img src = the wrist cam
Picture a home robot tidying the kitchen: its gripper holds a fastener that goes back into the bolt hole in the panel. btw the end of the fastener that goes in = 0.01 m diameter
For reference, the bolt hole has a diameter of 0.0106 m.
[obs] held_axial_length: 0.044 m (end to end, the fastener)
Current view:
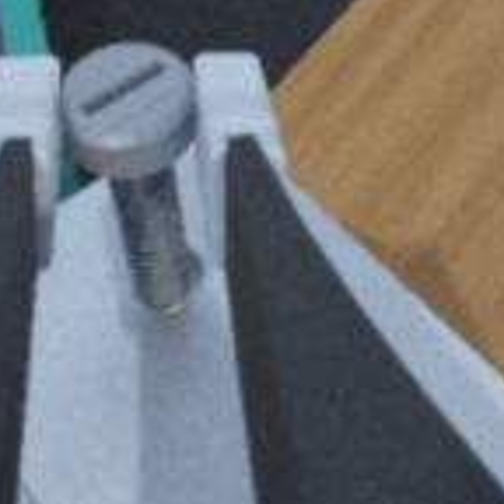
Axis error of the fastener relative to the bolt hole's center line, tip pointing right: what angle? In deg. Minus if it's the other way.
0

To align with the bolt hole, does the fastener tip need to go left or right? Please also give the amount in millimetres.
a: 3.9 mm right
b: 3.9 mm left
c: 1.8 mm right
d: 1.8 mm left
c

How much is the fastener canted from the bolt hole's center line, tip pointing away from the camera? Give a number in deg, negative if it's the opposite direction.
0

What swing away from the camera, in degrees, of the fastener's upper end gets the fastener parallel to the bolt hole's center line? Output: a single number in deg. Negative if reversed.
0

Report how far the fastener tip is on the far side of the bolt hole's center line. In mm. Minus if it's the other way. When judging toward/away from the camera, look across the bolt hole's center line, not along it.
-4.5

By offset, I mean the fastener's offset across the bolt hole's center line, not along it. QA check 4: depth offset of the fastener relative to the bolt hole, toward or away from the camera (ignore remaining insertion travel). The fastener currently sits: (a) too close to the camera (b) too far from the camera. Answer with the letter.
a
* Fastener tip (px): (163, 286)
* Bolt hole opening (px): (171, 270)
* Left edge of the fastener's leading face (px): (133, 293)
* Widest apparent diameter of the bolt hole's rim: 66 px
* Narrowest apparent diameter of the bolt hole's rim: 56 px
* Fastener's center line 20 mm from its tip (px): (146, 203)
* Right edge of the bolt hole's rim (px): (204, 263)
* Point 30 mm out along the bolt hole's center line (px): (147, 143)
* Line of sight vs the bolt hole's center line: 36°
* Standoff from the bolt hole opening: 2.7 mm
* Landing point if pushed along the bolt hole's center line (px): (165, 297)
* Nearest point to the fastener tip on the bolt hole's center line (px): (169, 260)
